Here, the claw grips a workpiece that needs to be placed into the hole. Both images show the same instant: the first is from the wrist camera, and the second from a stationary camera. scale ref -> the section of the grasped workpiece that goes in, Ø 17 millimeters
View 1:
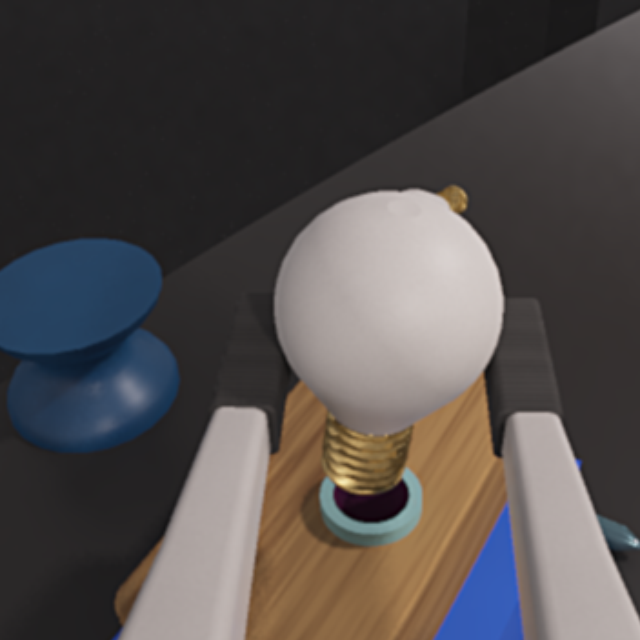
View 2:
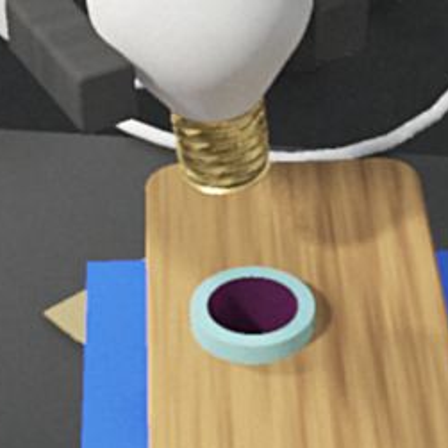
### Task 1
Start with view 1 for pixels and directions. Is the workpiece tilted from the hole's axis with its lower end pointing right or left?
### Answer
Left
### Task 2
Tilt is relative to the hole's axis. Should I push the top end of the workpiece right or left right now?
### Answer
Left
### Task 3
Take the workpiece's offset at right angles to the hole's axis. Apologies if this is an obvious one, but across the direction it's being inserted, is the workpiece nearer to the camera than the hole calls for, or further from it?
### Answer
nearer
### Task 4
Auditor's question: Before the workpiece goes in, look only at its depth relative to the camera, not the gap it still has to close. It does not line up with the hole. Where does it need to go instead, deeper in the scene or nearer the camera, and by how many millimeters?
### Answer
Deeper in the scene, 12 mm
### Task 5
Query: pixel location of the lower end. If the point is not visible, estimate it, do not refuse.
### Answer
(363, 464)
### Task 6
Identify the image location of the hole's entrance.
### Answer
(371, 494)
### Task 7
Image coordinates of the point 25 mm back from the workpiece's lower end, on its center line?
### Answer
(378, 369)
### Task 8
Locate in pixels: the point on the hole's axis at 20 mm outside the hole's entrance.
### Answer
(370, 432)
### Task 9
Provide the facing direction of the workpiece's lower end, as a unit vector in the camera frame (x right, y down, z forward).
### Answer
[-0.16, 0.78, 0.60]
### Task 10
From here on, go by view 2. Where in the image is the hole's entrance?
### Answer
(252, 305)
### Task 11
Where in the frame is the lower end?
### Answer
(225, 168)
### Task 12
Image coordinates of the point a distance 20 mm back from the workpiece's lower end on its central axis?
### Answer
(213, 78)
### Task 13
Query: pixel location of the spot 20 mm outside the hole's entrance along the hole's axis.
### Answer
(252, 219)
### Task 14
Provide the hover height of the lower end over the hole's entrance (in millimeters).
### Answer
23
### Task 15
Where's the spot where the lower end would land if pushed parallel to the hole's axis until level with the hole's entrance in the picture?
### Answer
(227, 267)
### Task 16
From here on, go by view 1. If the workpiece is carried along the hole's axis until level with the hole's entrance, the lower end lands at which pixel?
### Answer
(364, 536)
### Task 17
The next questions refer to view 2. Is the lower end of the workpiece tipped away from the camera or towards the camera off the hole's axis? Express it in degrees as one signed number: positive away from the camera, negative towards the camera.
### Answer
3
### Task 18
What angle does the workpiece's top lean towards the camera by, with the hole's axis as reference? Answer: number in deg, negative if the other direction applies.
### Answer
3
